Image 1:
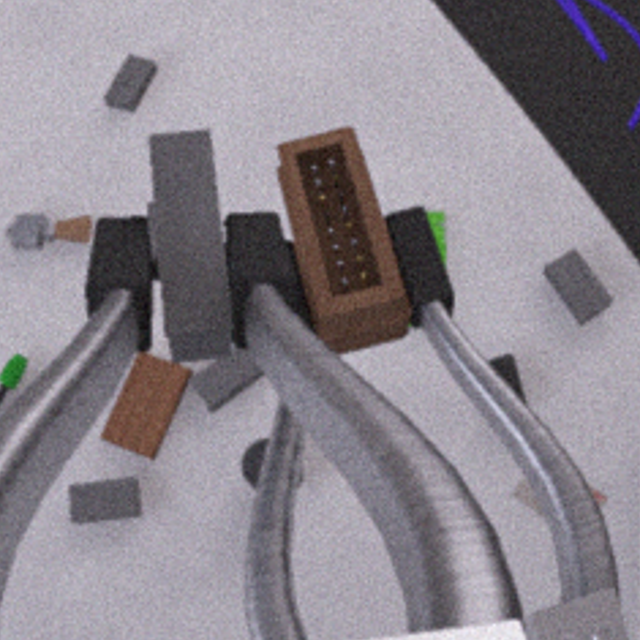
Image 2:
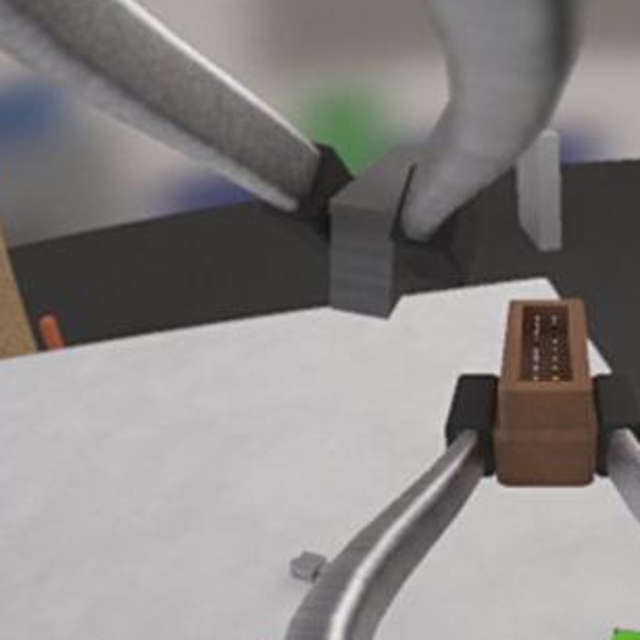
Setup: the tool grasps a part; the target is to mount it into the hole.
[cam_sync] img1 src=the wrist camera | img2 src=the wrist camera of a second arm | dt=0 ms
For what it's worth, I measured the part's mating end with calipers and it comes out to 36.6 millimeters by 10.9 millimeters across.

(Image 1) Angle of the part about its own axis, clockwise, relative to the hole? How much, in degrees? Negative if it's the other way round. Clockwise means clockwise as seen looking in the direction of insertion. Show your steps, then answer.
Across its leading end, its midline runs from (165, 273) to (221, 267)
Matched to the hole, that would run from (165, 275) to (221, 265)
So it's rolled about 5° clockwise
Answer: 5
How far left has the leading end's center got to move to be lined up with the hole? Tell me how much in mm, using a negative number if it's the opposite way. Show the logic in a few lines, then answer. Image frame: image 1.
Leading end at (193, 270), hole at (337, 216)
Gap along the axis ≈ 22.9 mm
Pushed straight in, it lands at (215, 312)
Its miss has a component of 145.4 px left
Scale that way ≈ 4.58 px/mm
Offset = 145.4 / 4.58 = 31.7 mm
Answer: -31.7
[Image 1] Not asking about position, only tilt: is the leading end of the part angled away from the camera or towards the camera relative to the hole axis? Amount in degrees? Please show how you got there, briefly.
Leading end at (193, 270)
20 mm back along its center line: (188, 227)
If it were straight, that would be at (169, 224)
The difference has a component of 7.1 px towards the camera
At about 5.07 px/mm, that's 7.1 / 5.07 = 1.4 mm
Its rear end leans asin(1.4 / 20) = 4° that way, so its leading end points away from the camera
Answer: 4° away
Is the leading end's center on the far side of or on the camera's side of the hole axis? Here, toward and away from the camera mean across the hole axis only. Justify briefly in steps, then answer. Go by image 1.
Image 1: leading end at (193, 270), hole at (337, 216)
Image 2: leading end at (388, 272), hole at (545, 339)
Let g be the gap along the axis, d the offset away from image 1's camera, and s the offset to the right in image 1
s ≈ -31.8 mm
In image 1 it looks -6.3 mm out along the axis: 0.45 g + 0.88 d + 0.16 s = -6.3
In image 2 it looks 13.2 mm out along the axis: 0.89 g + 0.46 d + 0.03 s = 13.2
Solving: g = 22.6 mm, d = -12.9 mm
Answer: Camera's side
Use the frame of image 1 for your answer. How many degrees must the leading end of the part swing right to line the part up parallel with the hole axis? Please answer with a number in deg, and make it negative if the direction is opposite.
9
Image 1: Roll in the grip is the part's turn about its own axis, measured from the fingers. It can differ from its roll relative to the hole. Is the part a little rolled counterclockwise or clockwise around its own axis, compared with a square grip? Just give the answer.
Counterclockwise
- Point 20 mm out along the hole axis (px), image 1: (330, 171)
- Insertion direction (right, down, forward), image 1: [0.20, 0.48, 0.85]
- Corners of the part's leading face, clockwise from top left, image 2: (389, 233), (436, 241), (388, 321), (329, 310)
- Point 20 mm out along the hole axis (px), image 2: (545, 256)
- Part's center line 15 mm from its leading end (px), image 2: (393, 200)
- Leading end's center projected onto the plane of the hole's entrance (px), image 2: (399, 373)
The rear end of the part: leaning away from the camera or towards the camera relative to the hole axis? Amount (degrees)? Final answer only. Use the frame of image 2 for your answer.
5° towards
